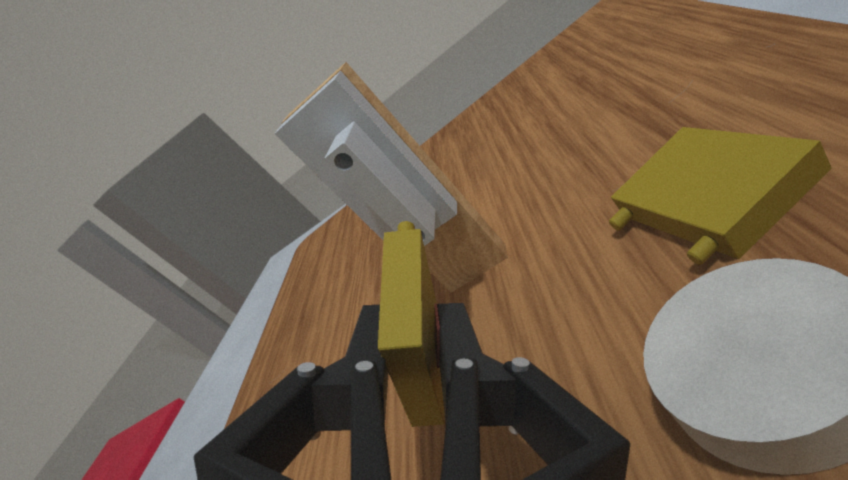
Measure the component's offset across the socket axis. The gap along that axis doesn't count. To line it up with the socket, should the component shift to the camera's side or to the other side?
the camera's side
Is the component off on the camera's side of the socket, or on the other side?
the other side
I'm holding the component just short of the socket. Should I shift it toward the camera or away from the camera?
I should shift it toward the camera.
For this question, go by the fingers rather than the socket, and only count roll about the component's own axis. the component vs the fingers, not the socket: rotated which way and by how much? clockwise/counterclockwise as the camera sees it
counterclockwise, 8.5°
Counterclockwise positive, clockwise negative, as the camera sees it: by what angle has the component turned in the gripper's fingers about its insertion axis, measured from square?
8.5°
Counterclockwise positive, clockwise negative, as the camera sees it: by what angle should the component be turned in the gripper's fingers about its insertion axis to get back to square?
-8.5°
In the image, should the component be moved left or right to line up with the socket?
Left
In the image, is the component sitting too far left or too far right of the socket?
Right
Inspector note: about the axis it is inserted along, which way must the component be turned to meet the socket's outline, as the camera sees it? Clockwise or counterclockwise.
counterclockwise
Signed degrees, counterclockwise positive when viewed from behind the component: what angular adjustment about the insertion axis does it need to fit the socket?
+32.0
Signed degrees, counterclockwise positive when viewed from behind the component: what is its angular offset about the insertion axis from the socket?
-32.0
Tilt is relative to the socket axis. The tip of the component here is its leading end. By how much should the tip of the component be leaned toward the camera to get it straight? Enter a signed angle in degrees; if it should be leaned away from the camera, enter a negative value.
-15.4°
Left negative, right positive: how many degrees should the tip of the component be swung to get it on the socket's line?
5.6°
